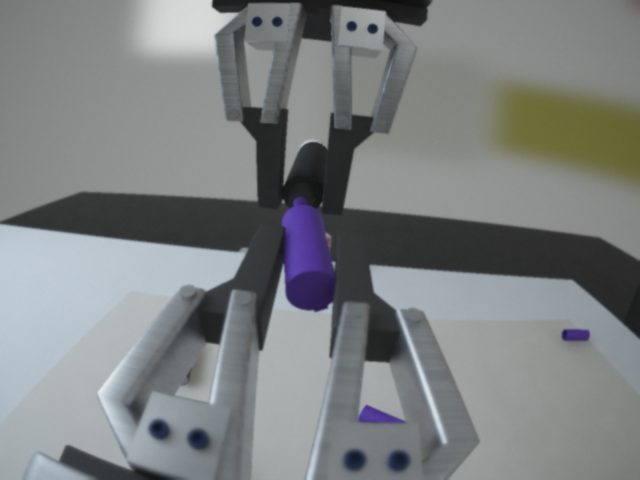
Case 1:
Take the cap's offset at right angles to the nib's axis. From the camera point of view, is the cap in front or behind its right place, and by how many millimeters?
Behind, 1 mm
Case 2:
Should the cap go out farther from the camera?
No
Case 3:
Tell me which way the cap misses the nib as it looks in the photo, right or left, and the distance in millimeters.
Right, 3 millimeters
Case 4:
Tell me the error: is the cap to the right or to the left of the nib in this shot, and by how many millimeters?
To the right, 3 millimeters
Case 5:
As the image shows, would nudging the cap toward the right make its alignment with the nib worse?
Yes
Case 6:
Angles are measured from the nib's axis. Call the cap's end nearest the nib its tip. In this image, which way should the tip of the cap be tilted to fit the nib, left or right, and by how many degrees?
Right, 10 degrees
